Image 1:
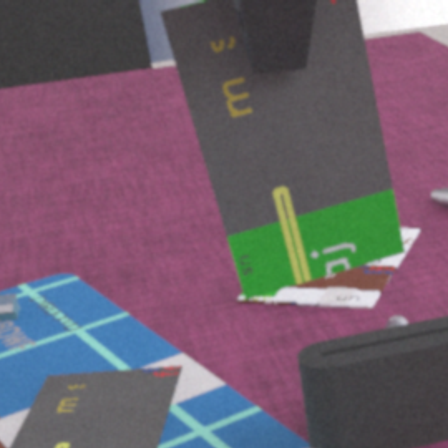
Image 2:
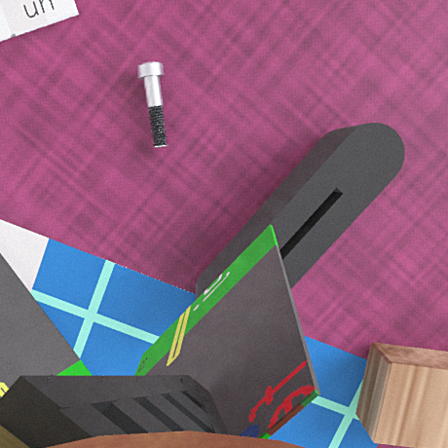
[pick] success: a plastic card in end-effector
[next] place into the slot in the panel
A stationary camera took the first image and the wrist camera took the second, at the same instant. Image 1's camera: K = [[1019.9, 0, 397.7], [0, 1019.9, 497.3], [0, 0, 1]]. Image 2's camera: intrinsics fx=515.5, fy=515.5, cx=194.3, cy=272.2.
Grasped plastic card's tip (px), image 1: (326,275)
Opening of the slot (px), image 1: (404,337)
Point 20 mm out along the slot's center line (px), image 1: (400,280)
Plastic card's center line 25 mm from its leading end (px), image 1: (308,201)
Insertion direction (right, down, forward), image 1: [0.07, 0.82, 0.57]
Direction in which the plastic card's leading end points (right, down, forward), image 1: [0.18, 0.79, 0.59]
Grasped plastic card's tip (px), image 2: (204,293)
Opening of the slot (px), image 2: (278,257)
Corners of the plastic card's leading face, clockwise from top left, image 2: (266,227), (268,230), (147,353), (145,351)
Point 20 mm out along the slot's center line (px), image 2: (290,271)
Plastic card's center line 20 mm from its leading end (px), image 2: (199,321)
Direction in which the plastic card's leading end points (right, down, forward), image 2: [0.08, -0.30, 0.95]
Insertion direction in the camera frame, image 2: [0.00, -0.22, 0.98]
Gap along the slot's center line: 20.1 mm
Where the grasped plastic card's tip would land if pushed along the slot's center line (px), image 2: (203,277)
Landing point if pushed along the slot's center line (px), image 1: (332,332)

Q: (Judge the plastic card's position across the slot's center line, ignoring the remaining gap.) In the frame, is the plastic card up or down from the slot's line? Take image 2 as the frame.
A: It's down from the line in the frame.

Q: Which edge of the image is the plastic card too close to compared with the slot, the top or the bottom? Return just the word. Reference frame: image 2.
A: bottom

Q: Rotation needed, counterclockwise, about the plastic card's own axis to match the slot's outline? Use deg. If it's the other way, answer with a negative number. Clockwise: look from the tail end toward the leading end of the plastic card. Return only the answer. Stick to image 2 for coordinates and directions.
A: 1.5

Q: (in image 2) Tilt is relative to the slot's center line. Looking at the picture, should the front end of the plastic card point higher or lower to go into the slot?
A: lower

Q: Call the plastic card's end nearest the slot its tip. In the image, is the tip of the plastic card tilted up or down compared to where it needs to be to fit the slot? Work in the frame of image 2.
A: up

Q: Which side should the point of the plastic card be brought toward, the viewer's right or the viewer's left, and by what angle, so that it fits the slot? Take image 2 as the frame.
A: The viewer's left, 4.6°

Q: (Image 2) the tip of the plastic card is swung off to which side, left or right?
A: right

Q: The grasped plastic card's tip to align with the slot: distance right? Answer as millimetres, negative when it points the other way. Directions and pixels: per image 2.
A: 24.2

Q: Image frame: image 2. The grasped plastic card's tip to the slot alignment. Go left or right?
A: Right

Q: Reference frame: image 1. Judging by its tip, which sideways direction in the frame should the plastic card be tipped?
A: Left

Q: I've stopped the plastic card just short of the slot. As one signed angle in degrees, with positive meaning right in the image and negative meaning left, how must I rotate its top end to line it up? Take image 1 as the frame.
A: 6.6°
